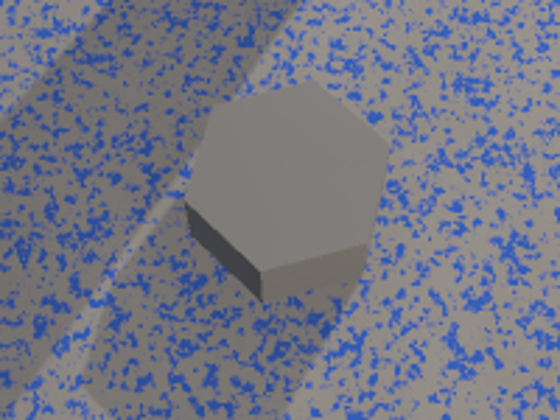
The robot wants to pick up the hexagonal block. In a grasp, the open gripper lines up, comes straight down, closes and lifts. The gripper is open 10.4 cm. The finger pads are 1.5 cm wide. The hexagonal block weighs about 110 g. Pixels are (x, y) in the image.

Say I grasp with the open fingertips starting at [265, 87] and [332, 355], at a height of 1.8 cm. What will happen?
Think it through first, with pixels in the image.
Way in: clear.
The fingers overlap it by 1.5 cm from their tips.
Width at the pads: 6.4 cm
Once gripped, the pads press on it head-on.
Weight: about 110 g
Center of mass: [288, 191], 0.1 cm horizontally from the middle of where it's gripped
The pads can hold that.
Answer: It's held firmly, and lifts cleanly.
